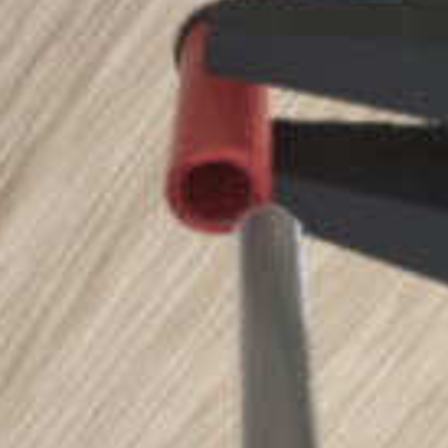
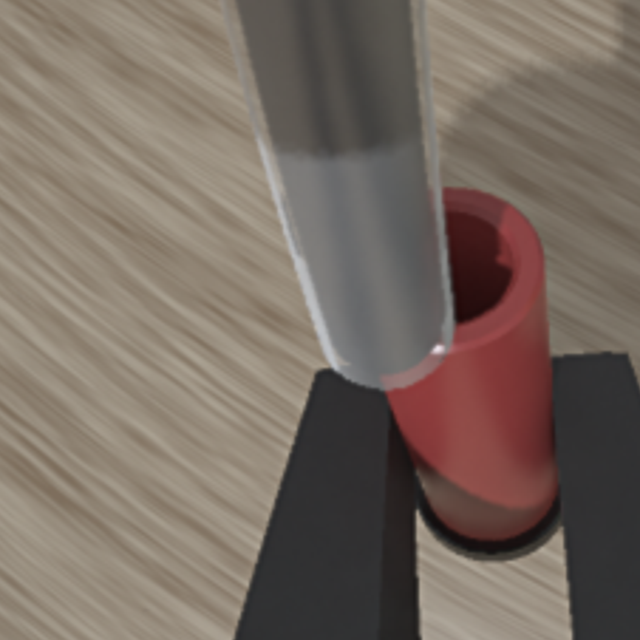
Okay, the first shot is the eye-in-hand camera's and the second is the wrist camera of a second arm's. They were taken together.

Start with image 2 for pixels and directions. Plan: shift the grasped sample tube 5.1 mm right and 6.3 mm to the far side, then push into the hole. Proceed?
Not yet. Tilt the grasped sample tube's rear end 3° left, pivoting on its leading end. Then make that move, and guide it straight in.
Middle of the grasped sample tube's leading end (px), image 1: (267, 230)
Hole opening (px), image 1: (217, 193)
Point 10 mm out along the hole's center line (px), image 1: (214, 234)
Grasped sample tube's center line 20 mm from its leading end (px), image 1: (271, 315)
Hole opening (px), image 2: (444, 262)
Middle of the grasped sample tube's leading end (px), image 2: (387, 334)
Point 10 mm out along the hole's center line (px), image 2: (428, 177)
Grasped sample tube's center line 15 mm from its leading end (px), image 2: (360, 200)
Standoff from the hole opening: 2.7 mm
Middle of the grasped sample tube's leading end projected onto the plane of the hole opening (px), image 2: (393, 353)
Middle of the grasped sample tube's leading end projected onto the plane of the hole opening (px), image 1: (267, 219)
